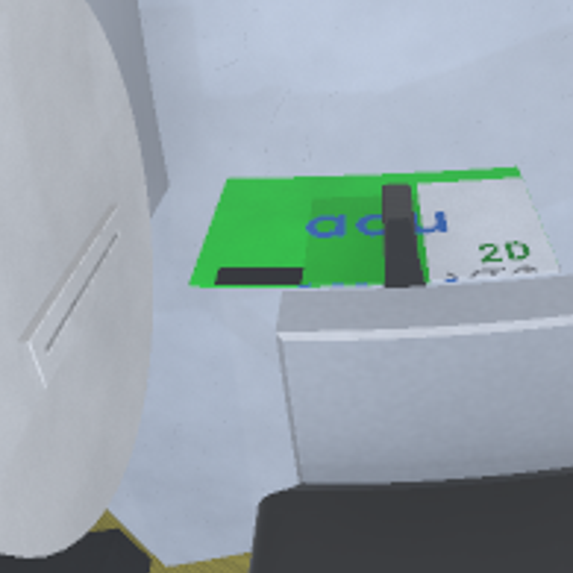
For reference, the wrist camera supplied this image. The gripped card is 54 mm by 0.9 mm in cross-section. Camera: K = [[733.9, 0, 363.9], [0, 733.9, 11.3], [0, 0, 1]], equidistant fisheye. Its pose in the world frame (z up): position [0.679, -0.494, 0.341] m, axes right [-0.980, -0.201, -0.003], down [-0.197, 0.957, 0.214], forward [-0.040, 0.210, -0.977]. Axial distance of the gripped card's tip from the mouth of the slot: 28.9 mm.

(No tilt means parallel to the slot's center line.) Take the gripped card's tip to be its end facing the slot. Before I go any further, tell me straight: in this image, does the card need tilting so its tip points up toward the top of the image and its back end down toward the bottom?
No

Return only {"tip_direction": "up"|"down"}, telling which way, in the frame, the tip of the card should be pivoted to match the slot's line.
{"tip_direction": "down"}
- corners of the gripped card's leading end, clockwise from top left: [225, 180], [226, 183], [190, 283], [189, 280]
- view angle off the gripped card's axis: 77°
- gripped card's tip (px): [209, 226]

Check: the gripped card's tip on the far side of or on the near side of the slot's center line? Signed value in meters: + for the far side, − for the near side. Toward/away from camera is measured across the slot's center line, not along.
0.0162

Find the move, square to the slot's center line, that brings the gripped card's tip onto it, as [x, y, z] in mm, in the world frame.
[-1.4, 4.6, 21.7]

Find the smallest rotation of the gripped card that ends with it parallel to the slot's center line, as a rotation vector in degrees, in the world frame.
[0, 0, 2]
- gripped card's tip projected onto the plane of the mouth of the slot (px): [108, 228]

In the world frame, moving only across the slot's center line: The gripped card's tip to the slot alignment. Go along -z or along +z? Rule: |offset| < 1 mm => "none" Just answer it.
+z
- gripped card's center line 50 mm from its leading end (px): [400, 222]

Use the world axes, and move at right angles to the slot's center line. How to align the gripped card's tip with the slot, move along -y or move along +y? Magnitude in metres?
+y, 0.0046 m
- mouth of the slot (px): [86, 285]
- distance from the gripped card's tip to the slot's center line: 0.0222 m
